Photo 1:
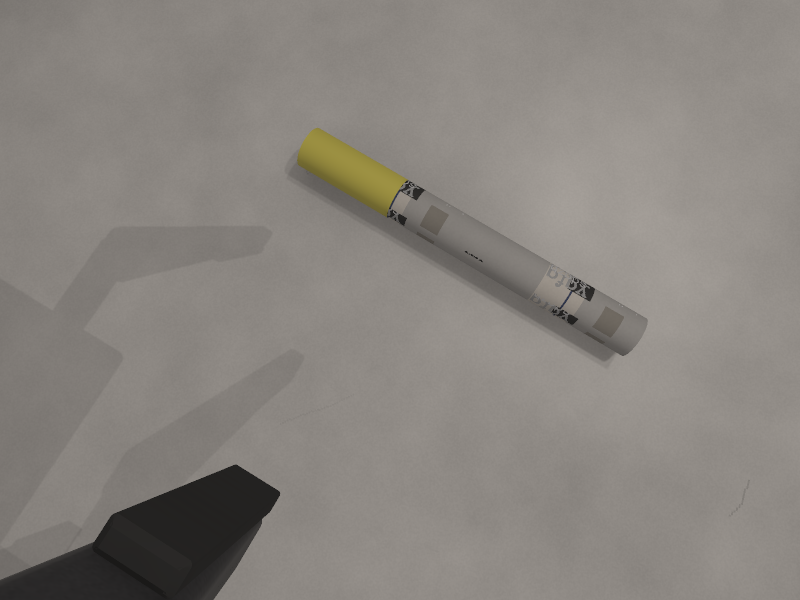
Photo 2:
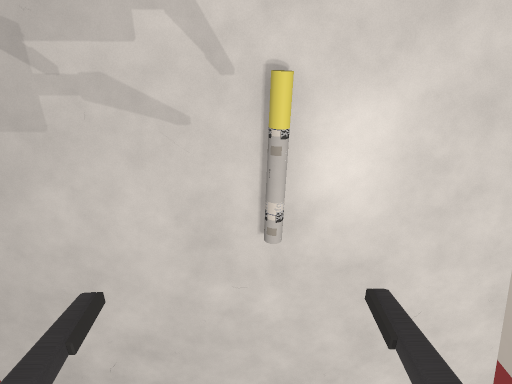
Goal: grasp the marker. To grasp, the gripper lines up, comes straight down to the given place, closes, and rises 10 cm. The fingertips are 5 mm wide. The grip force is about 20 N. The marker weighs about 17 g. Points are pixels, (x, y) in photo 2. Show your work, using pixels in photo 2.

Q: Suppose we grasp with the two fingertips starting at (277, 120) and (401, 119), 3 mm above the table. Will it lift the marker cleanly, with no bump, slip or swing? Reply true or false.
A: Way in: a finger hits the marker at (278, 126).
Answer: false
